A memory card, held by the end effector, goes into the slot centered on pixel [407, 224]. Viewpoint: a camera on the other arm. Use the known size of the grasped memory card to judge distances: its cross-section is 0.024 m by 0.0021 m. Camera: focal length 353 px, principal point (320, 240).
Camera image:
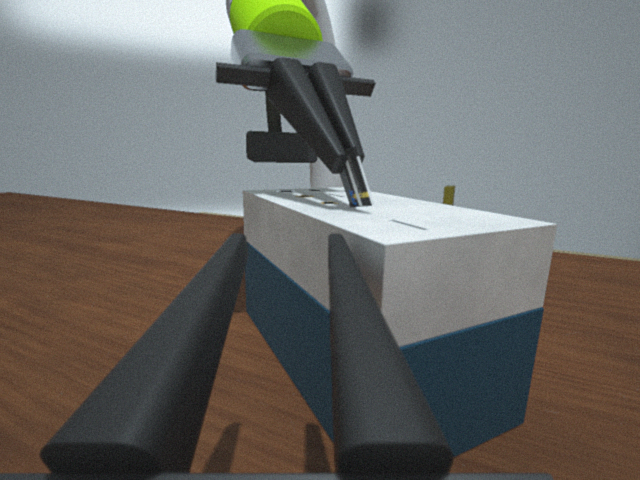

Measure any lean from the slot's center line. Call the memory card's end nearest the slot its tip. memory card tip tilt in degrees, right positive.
20

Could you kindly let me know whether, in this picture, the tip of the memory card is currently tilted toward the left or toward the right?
The tip is tilted toward the right.

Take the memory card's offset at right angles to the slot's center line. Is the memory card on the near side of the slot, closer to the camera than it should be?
No

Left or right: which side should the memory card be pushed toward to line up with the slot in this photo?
right

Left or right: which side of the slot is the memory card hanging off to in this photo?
left
